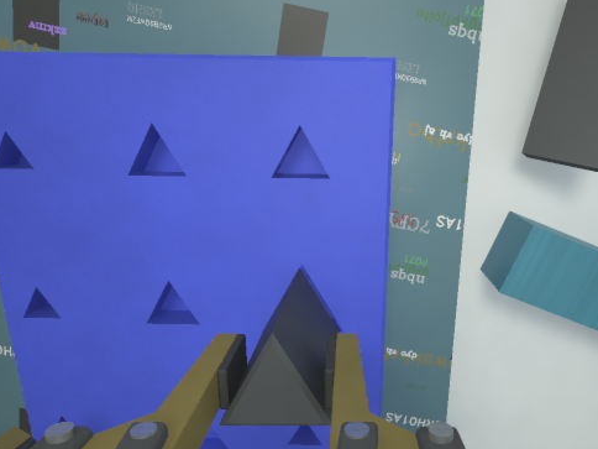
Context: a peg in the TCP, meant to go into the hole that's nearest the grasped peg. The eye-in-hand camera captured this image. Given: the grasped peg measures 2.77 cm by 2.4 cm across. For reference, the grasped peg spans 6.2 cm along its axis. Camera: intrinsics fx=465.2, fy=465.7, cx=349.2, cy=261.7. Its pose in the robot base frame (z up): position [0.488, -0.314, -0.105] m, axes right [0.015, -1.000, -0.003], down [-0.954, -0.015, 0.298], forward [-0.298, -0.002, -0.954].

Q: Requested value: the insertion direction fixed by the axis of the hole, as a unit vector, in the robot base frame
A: [0.00, 0.00, -1.00]
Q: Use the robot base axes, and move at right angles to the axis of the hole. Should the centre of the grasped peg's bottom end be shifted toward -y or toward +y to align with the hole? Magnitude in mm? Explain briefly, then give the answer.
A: Move to the right ≈ 0.9 mm, along [-0.24, -0.97, 0.00]
Move away from the viewer ≈ 2.0 mm, along [-0.97, 0.24, 0.00]
y: 0.9 × -0.97 + 2.0 × 0.24 = -0.4 mm
=> -y, 0.4 mm
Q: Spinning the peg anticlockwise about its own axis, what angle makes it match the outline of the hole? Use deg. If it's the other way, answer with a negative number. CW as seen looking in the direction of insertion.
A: -1
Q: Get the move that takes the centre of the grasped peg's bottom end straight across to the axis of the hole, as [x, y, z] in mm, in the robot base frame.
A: [-2.2, -0.4, 0.0]
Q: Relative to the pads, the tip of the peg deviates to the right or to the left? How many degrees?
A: 0°
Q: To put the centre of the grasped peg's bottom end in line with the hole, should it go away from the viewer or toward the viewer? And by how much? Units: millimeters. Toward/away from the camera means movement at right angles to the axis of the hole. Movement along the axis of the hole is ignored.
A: Away, 2.0 mm
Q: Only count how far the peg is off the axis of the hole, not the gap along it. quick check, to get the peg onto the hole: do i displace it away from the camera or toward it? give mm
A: away from the camera, 2.0 mm
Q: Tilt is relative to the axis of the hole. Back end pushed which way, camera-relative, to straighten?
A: Away from the camera.
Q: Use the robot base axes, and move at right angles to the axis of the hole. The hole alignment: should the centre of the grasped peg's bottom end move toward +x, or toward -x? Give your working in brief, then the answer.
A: Move to the right ≈ 0.9 mm, along [-0.24, -0.97, 0.00]
Move away from the viewer ≈ 2.0 mm, along [-0.97, 0.24, 0.00]
x: 0.9 × -0.24 + 2.0 × -0.97 = -2.2 mm
=> -x
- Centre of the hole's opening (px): x=302, y=311
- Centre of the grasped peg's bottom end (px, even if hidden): x=300, y=308
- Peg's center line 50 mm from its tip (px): x=281, y=373
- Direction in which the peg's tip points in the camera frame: [0.00, -0.24, 0.97]
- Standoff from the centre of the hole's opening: 2.5 mm
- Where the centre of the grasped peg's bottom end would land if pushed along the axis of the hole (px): x=301, y=306
